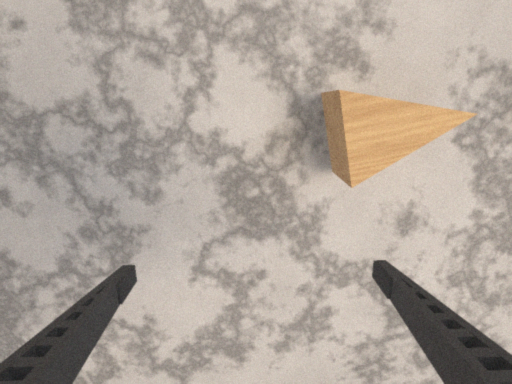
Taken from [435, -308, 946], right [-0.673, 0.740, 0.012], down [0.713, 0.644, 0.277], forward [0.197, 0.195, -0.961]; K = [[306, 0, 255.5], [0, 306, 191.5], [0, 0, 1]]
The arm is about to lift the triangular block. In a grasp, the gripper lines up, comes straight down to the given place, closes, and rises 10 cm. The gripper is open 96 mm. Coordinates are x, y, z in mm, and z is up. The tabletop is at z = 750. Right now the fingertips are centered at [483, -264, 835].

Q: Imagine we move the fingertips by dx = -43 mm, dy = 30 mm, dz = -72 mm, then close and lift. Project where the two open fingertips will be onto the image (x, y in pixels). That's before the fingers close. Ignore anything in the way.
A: [259, 193] and [412, 191]

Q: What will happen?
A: The fingers miss it, and close on air.

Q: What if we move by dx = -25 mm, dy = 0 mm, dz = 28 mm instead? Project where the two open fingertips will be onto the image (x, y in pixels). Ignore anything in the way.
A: [151, 268] and [468, 262]

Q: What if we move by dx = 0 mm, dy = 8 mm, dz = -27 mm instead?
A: [169, 253] and [362, 249]

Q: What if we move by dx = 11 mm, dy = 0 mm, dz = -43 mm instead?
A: [153, 243] and [327, 240]

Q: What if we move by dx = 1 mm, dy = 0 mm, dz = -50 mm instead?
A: [167, 227] and [337, 224]

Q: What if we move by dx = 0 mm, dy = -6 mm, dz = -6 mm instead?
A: [129, 256] and [357, 252]

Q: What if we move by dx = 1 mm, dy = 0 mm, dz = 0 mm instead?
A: [135, 273] and [371, 269]

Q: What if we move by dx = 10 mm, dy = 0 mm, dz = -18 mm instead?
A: [137, 266] and [342, 263]
